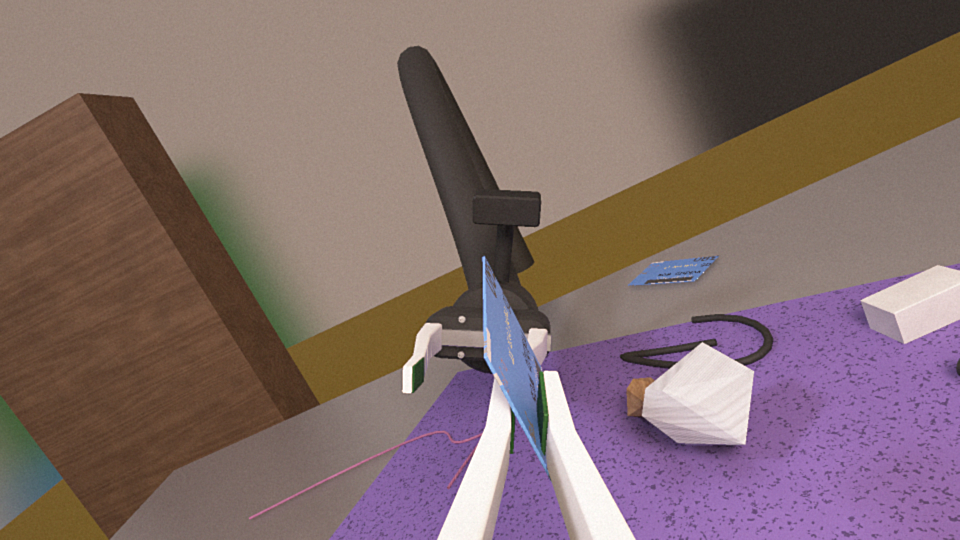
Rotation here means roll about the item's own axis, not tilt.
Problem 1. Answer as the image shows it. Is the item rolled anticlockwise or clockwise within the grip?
Anticlockwise
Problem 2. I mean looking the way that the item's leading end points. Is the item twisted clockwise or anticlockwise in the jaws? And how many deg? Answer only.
Anticlockwise, 28 degrees
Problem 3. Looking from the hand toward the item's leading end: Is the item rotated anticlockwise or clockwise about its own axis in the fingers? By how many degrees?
Anticlockwise, 28 degrees
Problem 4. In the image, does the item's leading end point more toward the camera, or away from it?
Away
